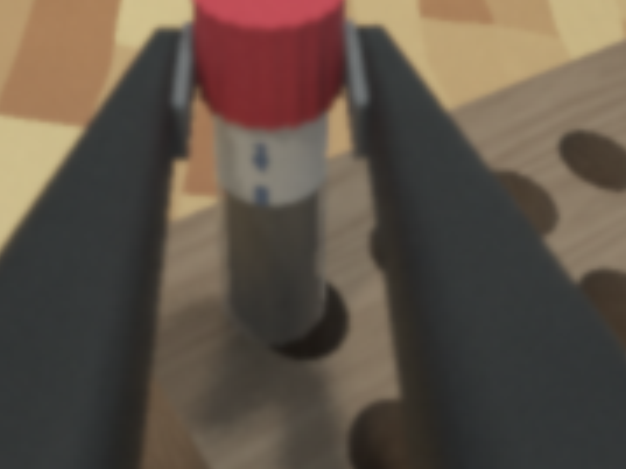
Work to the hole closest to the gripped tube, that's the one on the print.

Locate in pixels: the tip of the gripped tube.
[273, 305]

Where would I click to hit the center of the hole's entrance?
[298, 312]

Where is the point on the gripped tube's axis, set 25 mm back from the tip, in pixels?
[271, 171]

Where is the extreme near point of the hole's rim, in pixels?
[285, 356]

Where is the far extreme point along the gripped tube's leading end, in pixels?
[284, 271]

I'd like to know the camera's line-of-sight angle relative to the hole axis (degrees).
38°

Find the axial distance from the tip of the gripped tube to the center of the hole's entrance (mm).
4 mm

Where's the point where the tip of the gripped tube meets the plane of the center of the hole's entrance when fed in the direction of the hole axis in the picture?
[268, 321]

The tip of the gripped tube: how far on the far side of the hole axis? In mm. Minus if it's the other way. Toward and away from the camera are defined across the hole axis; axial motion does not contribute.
-3

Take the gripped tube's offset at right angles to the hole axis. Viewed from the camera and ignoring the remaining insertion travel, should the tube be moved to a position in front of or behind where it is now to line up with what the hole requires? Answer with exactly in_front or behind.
behind

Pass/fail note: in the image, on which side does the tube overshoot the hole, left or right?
Left

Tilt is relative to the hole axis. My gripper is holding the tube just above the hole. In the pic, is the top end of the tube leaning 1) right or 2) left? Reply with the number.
2

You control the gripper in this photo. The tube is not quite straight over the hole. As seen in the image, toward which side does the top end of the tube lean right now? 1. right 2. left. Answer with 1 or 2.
2
